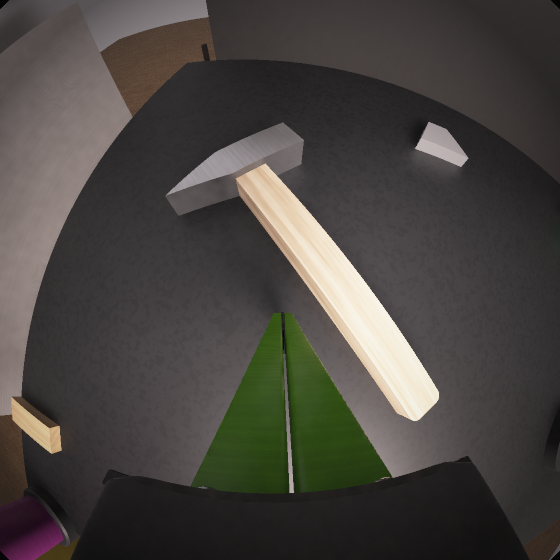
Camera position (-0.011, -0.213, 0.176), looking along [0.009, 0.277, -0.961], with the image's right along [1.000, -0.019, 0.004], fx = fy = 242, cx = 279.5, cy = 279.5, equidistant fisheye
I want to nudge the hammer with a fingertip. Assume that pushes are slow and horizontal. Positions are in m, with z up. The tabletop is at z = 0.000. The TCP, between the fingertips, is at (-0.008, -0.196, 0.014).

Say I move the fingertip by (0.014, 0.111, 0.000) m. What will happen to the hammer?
It slides, and turns counterclockwise by about 40° (seen from above).
